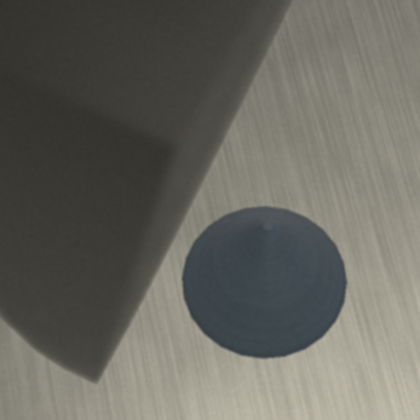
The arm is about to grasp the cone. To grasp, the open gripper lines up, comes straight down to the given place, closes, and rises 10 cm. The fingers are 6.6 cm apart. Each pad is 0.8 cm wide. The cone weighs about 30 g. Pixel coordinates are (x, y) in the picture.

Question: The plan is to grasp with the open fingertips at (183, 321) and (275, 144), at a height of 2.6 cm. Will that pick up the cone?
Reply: No.
